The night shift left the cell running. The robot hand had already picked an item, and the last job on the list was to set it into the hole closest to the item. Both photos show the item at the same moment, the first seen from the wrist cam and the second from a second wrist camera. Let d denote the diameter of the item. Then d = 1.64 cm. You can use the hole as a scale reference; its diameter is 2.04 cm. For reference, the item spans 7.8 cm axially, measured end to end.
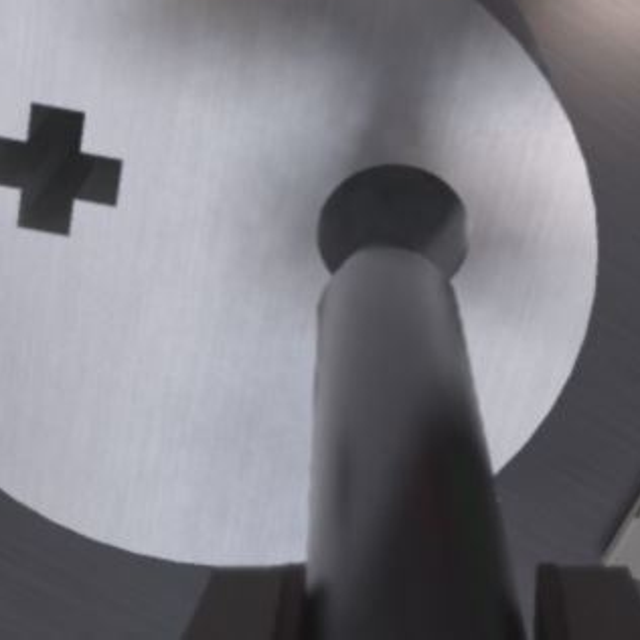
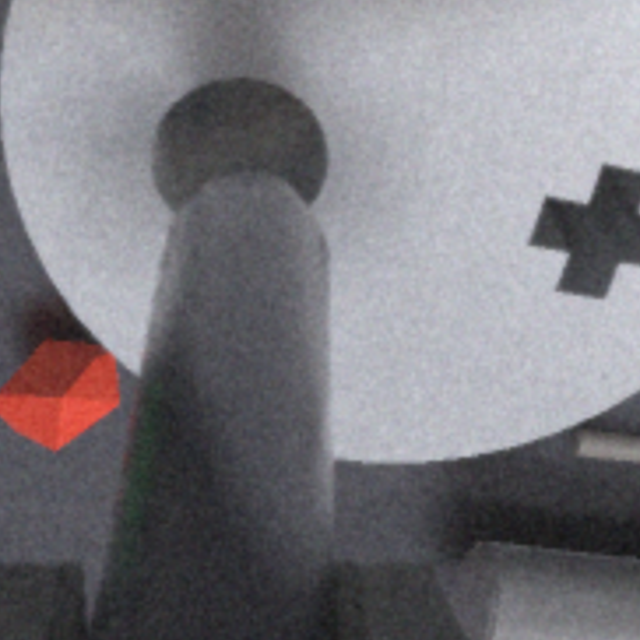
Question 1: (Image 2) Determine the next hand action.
Swing the item's back end 2.6° right, pivoting on its tip. Then push it straight in.
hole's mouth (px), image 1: (393, 235)
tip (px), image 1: (384, 277)
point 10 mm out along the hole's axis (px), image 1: (393, 271)
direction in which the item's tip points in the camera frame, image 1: [-0.07, -0.31, 0.95]
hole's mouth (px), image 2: (239, 160)
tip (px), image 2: (249, 208)
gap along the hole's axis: 11.5 mm
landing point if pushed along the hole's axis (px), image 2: (248, 161)
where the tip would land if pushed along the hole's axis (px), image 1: (385, 235)
